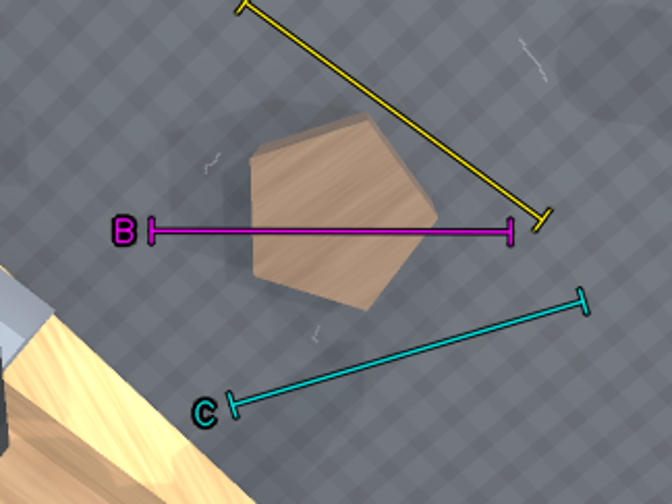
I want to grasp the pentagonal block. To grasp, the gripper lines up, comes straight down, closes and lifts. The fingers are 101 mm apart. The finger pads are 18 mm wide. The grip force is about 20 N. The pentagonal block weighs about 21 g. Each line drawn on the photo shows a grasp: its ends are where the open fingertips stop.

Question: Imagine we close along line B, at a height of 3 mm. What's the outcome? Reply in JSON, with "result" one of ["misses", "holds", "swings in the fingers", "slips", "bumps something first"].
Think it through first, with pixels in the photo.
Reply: Open fingertips: (151, 230) and (510, 232)
Way in: clear.
The fingers overlap it by 19 mm from their tips.
Width at the pads: 47 mm
Once gripped, the pads press on it head-on.
Weight: about 21 g
Center of mass: (336, 208), 9 mm horizontally from the middle of where it's gripped
The pads can hold that.
Answer: {"result": "holds"}
